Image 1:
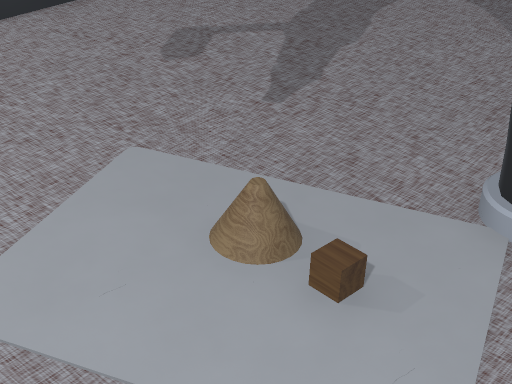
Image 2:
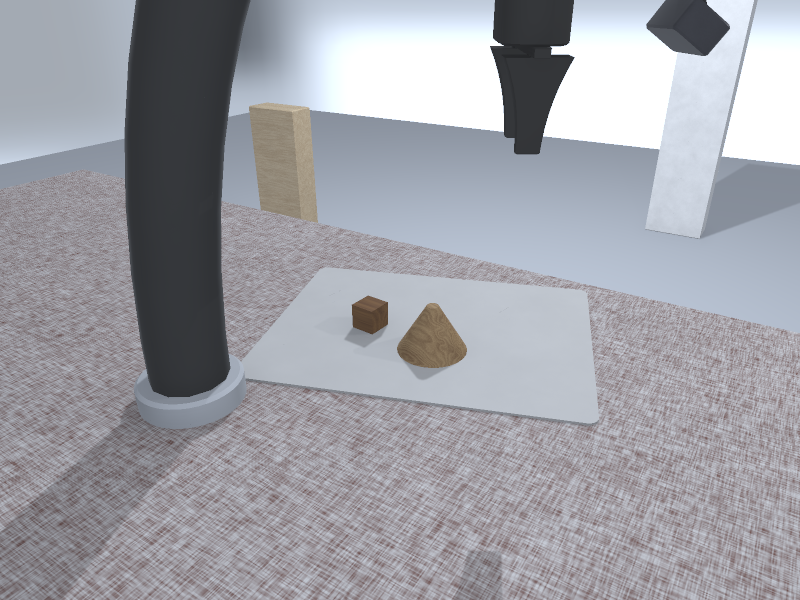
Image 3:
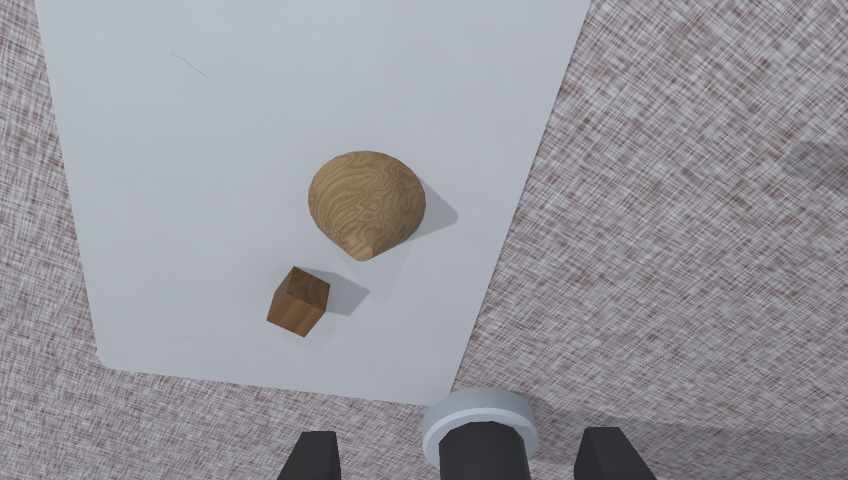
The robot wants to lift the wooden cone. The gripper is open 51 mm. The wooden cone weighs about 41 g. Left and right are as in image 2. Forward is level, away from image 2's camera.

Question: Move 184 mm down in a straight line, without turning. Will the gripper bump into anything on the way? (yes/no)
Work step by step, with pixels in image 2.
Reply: Path of the gripper's tip: (520, 145) to (503, 350)
Height above the table: 204 mm to 20 mm
Nothing is in the way.
Answer: no
